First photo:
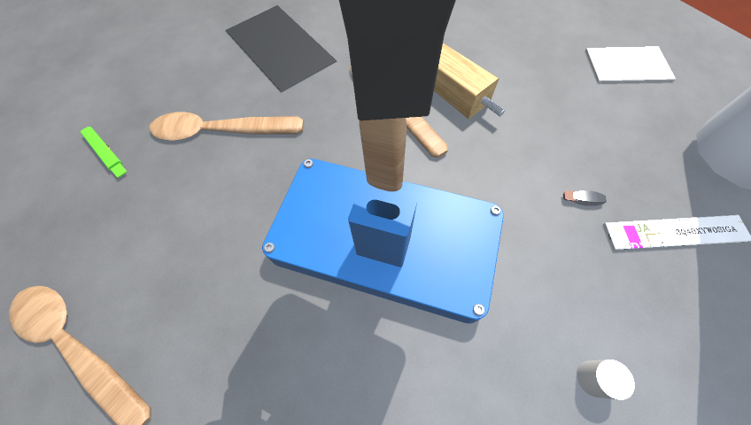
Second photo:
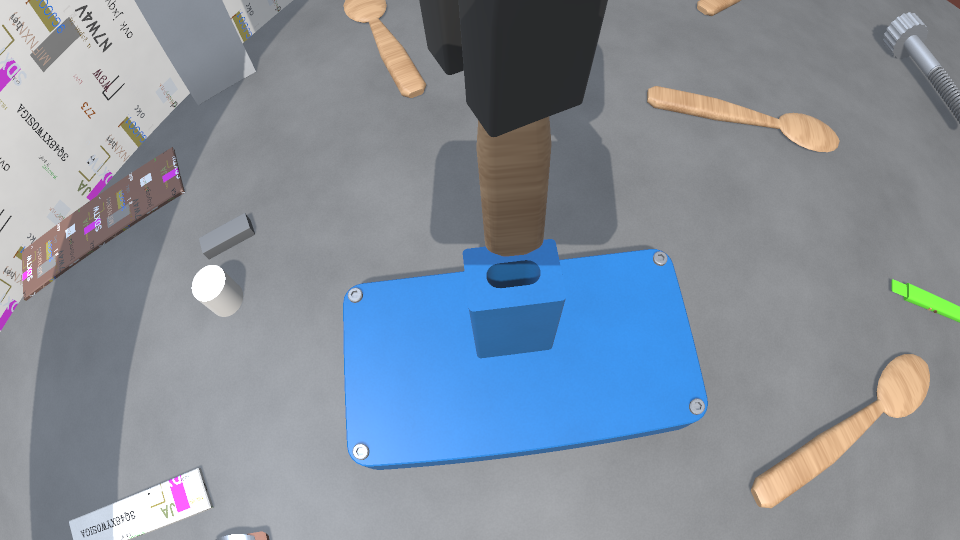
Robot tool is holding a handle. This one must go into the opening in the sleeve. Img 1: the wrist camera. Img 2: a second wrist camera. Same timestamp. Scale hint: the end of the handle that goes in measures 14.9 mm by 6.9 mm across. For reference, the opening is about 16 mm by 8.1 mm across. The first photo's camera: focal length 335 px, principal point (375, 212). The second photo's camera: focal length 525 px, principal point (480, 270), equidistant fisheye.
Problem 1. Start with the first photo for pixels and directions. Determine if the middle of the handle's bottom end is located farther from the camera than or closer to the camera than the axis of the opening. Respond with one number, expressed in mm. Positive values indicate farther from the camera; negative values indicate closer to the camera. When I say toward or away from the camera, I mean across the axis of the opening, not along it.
2

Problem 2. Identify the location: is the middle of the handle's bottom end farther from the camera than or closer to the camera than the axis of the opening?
farther

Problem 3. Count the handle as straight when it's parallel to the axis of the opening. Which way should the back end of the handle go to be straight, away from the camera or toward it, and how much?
Away from the camera, 3 degrees.

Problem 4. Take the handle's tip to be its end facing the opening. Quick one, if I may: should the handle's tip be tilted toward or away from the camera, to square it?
Toward

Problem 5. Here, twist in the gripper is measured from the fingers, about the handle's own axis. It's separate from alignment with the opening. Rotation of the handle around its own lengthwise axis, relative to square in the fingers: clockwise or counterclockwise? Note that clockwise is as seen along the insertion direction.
clockwise

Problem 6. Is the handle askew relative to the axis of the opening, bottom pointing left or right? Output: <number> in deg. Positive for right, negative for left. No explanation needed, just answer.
1

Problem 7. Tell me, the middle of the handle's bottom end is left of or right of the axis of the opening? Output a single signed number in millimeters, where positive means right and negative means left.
1

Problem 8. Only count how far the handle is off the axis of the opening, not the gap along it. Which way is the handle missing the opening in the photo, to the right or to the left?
It's missing it to the right.

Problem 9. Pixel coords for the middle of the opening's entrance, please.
(383, 209)

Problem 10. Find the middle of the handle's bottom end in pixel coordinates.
(384, 185)

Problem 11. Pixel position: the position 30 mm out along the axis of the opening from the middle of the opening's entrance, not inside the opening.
(382, 174)

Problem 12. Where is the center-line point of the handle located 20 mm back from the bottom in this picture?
(383, 160)

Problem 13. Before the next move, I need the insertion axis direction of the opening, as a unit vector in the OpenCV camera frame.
[0.03, 0.43, 0.90]

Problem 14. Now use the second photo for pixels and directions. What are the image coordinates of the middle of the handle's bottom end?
(514, 248)

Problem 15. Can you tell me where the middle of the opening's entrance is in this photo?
(513, 274)

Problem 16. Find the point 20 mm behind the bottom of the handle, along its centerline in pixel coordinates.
(514, 202)

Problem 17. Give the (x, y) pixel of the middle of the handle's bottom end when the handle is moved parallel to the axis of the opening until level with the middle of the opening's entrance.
(513, 279)

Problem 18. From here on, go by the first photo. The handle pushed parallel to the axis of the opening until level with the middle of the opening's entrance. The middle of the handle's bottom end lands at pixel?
(384, 206)
